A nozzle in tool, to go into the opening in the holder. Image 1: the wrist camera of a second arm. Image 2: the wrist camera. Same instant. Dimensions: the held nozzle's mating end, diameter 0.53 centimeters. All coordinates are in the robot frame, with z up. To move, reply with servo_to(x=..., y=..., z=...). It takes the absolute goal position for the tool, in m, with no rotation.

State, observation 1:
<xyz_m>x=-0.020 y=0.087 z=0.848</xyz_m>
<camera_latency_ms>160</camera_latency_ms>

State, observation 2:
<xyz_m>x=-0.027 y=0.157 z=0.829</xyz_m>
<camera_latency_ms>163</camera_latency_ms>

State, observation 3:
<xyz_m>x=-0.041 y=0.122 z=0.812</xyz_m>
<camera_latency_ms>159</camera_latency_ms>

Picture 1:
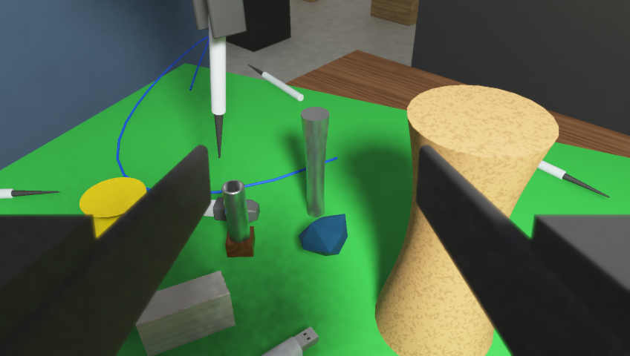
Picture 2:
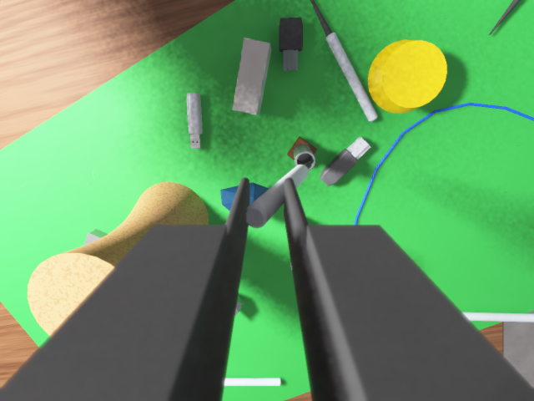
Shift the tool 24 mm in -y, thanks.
servo_to(x=-0.041, y=0.098, z=0.812)
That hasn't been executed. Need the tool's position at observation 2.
x=-0.027 y=0.157 z=0.829
